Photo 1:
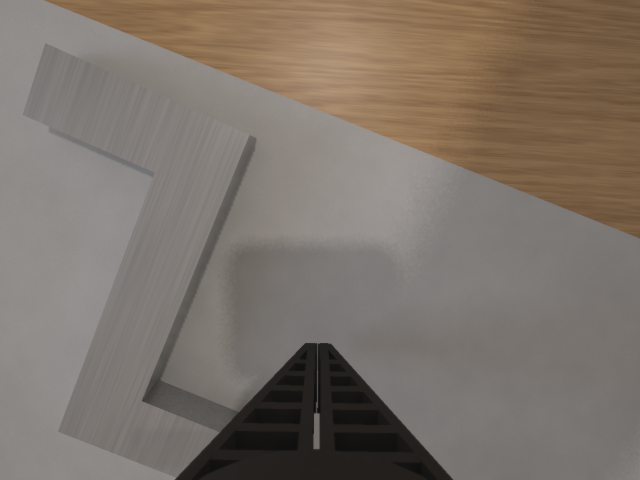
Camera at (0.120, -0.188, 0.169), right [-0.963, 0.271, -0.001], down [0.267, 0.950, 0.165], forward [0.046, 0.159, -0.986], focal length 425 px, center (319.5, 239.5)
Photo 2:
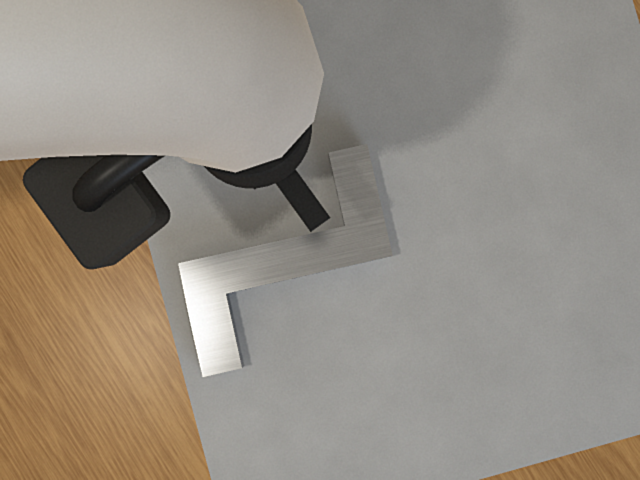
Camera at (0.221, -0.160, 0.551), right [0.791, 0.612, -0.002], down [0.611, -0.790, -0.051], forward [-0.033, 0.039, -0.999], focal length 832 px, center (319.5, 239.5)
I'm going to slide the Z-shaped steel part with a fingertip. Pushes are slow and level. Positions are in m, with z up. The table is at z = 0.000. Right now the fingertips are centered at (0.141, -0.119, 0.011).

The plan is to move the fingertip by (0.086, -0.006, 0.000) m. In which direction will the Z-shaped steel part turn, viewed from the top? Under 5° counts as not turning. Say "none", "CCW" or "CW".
CW

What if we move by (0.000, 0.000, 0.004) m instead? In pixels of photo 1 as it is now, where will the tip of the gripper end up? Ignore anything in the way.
(317, 359)

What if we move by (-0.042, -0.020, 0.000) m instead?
(408, 281)

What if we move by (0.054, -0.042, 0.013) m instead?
(139, 302)

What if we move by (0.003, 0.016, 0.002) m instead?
(321, 396)
